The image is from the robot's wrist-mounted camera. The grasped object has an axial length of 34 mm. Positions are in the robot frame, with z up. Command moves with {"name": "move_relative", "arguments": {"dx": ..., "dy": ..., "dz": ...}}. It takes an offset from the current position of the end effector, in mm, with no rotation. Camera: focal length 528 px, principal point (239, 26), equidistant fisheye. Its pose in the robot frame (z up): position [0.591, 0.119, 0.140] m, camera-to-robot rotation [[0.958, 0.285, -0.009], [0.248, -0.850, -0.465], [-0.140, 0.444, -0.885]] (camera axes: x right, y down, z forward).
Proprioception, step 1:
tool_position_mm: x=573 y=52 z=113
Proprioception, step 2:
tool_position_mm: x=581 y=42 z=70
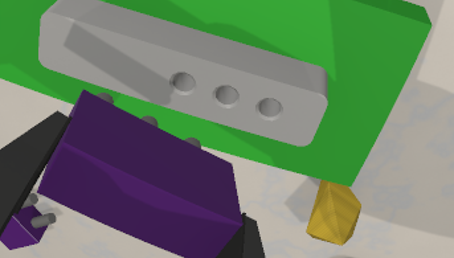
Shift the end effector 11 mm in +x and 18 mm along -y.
{"name": "move_relative", "arguments": {"dx": 11, "dy": -18, "dz": 0}}

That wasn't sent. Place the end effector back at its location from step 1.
{"name": "move_relative", "arguments": {"dx": -8, "dy": 10, "dz": 43}}

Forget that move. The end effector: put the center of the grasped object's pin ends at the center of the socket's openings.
{"name": "move_relative", "arguments": {"dx": 16, "dy": 1, "dz": -18}}
